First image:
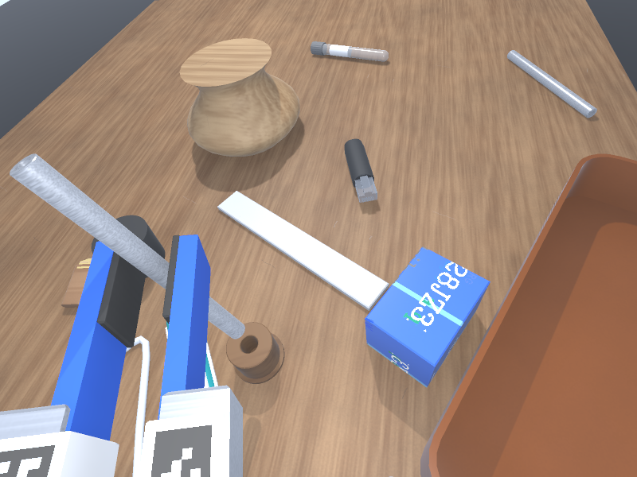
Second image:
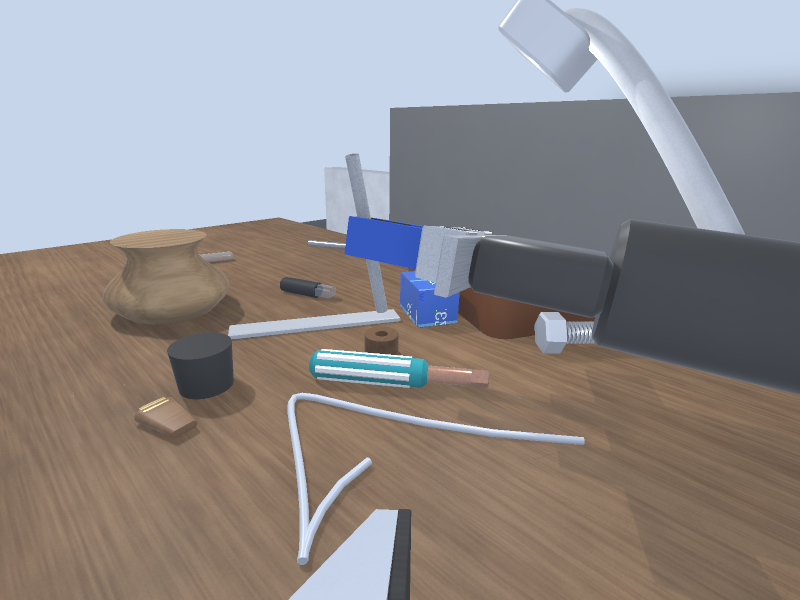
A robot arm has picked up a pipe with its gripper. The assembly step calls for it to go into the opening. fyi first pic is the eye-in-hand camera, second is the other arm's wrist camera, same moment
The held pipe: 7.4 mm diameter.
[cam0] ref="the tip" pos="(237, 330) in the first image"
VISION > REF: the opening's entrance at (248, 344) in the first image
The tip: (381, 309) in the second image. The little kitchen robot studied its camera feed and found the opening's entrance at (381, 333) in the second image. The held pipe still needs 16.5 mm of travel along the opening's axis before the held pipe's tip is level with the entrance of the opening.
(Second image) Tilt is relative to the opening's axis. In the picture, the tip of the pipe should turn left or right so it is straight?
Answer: left
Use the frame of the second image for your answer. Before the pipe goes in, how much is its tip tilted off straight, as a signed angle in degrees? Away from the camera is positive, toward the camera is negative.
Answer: +10°
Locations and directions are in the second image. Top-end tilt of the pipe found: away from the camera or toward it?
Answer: The top end is tilted 10° toward the camera.
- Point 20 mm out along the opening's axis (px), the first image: (235, 327)
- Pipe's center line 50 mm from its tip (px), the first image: (157, 268)
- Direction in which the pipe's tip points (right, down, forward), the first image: [0.36, 0.60, 0.72]
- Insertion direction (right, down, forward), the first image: [0.14, 0.60, 0.79]
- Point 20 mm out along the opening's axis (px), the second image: (381, 304)
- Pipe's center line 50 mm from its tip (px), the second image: (367, 237)
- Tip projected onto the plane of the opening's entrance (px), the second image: (381, 333)
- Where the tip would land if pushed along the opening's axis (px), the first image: (248, 344)
